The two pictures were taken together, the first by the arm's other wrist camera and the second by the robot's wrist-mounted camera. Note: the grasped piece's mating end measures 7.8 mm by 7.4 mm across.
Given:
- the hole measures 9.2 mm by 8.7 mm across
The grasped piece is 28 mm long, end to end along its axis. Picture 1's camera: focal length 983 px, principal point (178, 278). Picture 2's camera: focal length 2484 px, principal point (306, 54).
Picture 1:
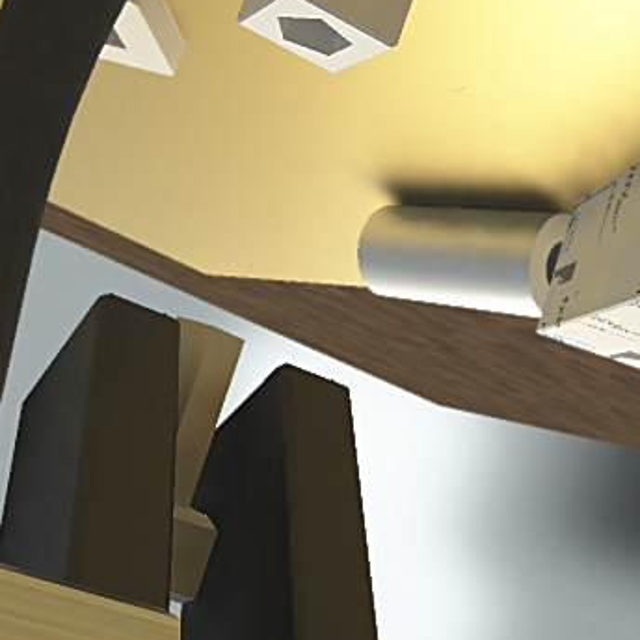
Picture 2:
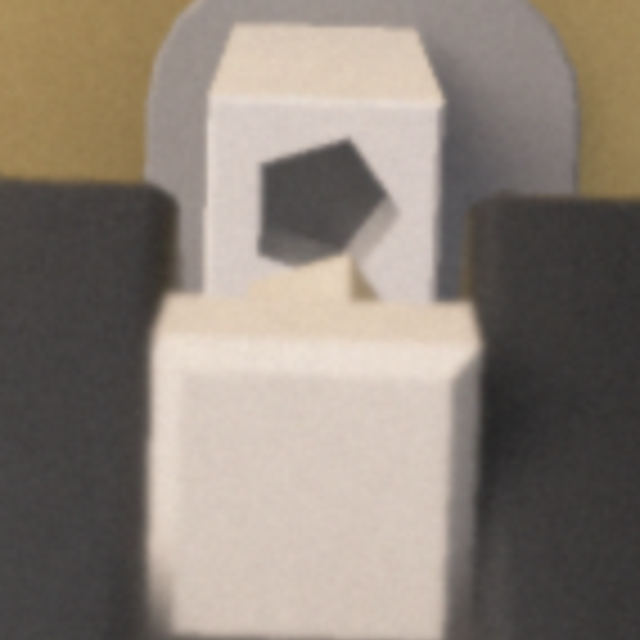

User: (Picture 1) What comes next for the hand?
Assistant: It's lined up and straight, so slide it straight in.
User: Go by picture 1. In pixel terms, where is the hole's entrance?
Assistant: (312, 35)
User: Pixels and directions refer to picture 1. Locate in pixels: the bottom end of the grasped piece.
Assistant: (210, 328)
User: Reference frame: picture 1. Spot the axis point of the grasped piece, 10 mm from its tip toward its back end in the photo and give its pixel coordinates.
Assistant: (180, 416)
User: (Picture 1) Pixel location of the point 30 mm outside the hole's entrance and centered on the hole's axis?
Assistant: (225, 280)
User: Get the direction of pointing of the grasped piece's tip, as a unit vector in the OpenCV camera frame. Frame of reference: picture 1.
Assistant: [0.33, -0.93, 0.14]
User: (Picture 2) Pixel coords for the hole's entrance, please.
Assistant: (323, 211)
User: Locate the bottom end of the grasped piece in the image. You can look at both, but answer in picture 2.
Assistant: (319, 335)
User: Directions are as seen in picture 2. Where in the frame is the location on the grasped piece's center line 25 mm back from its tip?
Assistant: (312, 484)
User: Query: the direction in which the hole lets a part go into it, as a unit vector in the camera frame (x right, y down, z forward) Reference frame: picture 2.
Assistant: [0.01, -0.10, 0.99]
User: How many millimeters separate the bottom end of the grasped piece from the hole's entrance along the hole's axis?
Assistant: 35.5 mm
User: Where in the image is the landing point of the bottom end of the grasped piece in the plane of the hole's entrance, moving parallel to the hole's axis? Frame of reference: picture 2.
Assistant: (319, 208)
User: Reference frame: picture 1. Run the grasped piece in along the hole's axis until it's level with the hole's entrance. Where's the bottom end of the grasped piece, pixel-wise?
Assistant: (313, 36)
